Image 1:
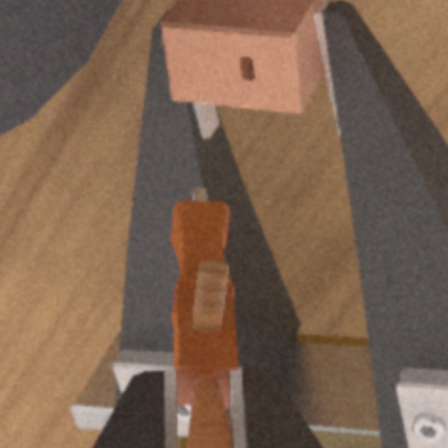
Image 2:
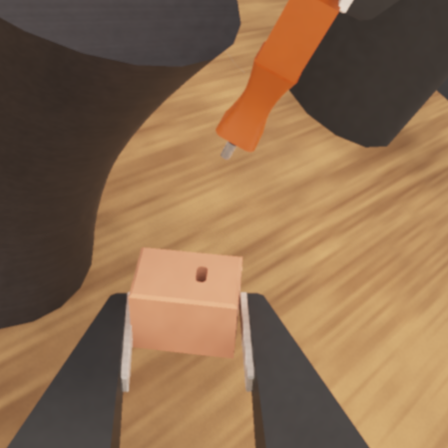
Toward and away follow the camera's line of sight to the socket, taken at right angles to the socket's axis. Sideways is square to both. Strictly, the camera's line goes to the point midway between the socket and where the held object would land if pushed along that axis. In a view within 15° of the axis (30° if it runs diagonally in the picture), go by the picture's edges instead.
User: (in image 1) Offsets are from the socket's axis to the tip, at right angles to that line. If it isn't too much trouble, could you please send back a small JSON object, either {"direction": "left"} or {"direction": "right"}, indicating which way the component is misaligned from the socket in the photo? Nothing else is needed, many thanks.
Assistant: {"direction": "right"}
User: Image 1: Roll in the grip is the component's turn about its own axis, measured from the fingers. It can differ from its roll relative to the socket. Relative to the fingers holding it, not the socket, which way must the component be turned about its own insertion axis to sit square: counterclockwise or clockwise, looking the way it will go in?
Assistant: Counterclockwise
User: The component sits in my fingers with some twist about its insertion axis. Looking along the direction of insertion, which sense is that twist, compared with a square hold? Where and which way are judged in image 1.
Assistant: Clockwise
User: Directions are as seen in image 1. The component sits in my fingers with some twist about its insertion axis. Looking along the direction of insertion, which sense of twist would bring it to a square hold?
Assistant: Counterclockwise
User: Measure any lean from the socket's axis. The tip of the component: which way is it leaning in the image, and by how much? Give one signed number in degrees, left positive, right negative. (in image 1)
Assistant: 20.3°
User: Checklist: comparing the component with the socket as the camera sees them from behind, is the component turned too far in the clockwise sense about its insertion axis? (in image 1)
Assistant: Yes
